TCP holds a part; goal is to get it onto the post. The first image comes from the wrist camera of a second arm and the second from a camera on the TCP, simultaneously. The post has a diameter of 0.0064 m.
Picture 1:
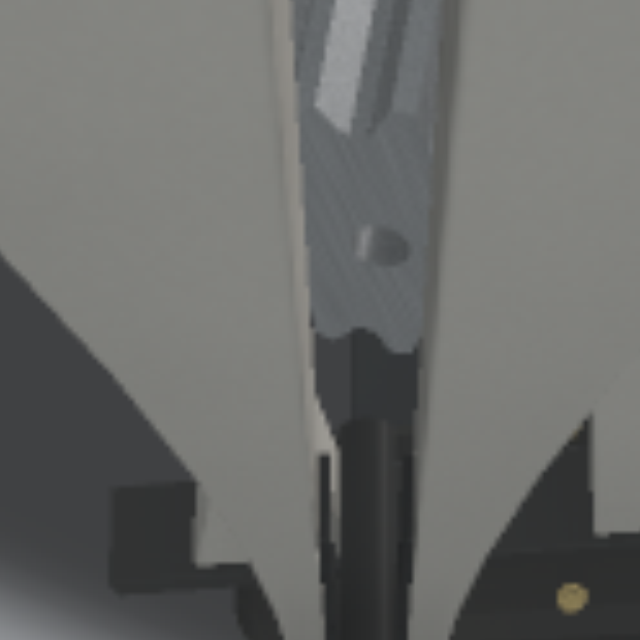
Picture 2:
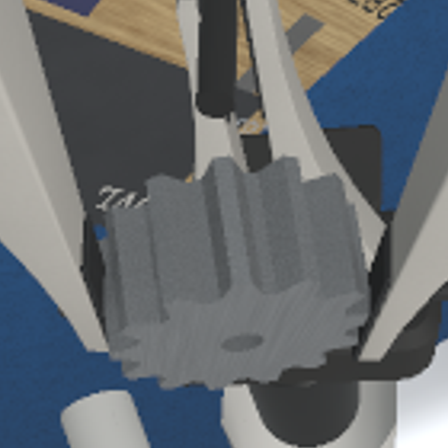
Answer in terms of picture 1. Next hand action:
Tilt the part's rear end 10 degrees left and 3 degrees to the far side, pivoting on its leading end. Shift the part 1.6 mm left and 4.0 mm to the far side. Then push it straight on.
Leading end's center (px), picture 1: x=380, y=246
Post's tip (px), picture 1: x=366, y=433
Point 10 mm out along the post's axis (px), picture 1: x=365, y=352
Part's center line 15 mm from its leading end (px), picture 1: x=403, y=126
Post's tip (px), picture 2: x=215, y=105
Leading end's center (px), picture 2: x=225, y=234
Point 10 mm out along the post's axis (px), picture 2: x=213, y=161
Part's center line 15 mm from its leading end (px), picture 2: x=239, y=321
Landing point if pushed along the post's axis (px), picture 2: x=229, y=121
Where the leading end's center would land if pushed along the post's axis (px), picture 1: x=381, y=413
